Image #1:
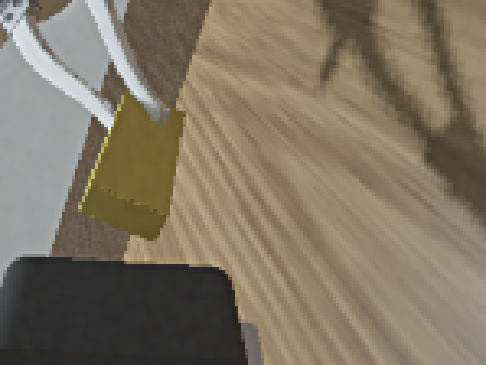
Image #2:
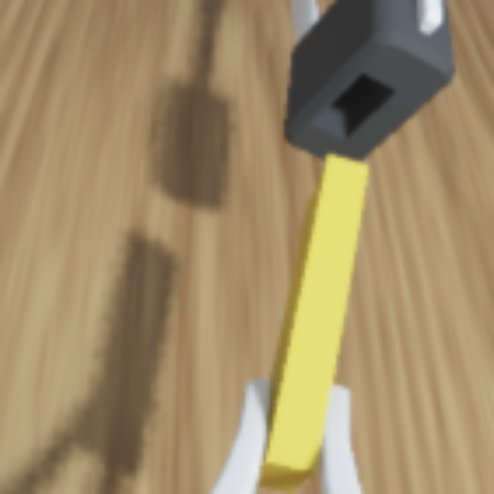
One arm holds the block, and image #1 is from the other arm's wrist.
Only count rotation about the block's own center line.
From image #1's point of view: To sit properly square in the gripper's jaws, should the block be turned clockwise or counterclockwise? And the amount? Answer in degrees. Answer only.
11° clockwise
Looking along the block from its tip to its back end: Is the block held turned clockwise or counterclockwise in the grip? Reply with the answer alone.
counterclockwise
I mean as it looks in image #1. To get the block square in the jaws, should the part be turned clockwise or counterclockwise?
clockwise
